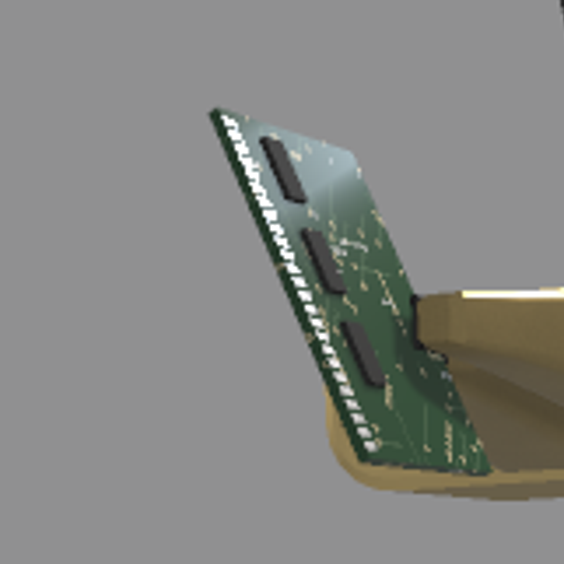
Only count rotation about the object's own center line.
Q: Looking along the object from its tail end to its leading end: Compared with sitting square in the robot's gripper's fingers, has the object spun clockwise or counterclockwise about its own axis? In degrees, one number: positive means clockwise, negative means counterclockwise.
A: 22
